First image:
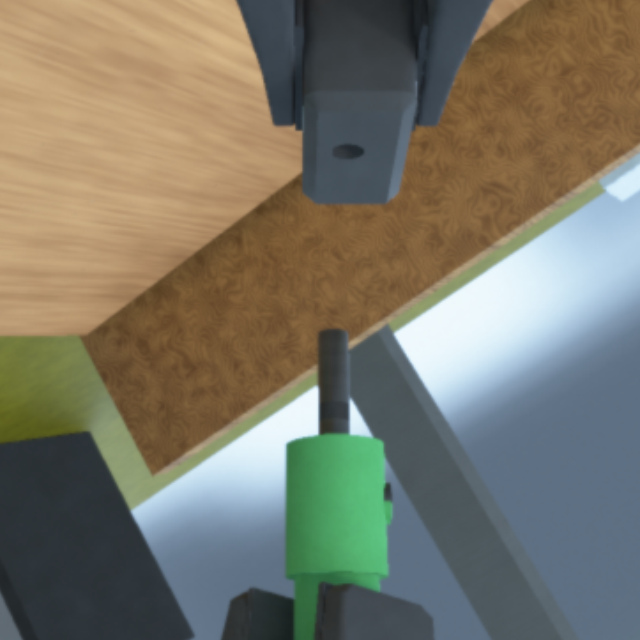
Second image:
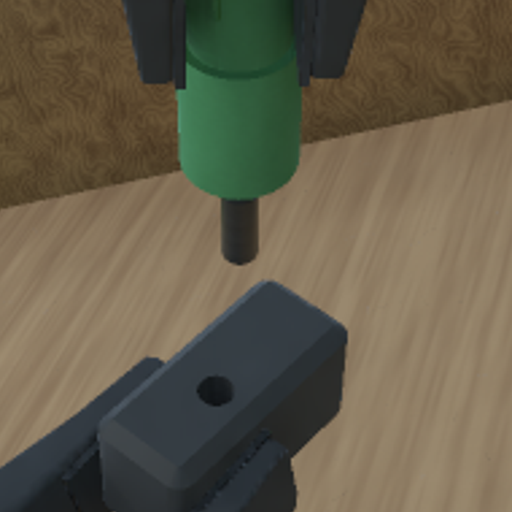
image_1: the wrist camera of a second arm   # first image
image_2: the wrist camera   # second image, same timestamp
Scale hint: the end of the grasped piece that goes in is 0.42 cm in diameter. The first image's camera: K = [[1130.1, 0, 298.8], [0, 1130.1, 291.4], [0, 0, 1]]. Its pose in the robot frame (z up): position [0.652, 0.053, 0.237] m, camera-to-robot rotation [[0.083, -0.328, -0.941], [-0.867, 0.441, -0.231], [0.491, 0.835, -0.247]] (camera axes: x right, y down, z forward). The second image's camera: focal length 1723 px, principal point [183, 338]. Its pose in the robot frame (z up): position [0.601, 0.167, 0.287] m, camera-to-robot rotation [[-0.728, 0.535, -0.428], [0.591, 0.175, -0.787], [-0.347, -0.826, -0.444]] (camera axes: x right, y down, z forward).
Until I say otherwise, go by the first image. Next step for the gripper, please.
Move the grasped piece 2.3 mm to the right and 1.2 mm nearer to the camera. Then slide it straight in.
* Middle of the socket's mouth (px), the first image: [347, 151]
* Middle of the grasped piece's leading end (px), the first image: [332, 333]
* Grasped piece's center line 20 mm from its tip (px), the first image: [335, 482]
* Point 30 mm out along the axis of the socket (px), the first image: [350, 358]
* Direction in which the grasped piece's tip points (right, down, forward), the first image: [-0.01, -0.94, 0.35]
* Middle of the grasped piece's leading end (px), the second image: [239, 251]
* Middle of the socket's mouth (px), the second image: [216, 390]
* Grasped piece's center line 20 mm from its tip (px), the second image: [239, 122]
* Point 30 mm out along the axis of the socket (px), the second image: [217, 224]
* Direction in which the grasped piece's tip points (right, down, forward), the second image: [0.03, 0.62, 0.78]
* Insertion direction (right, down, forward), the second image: [0.01, 0.63, 0.77]
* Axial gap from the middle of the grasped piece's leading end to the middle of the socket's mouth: 26.1 mm
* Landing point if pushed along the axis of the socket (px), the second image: [236, 394]
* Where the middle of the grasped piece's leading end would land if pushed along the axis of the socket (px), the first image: [330, 156]
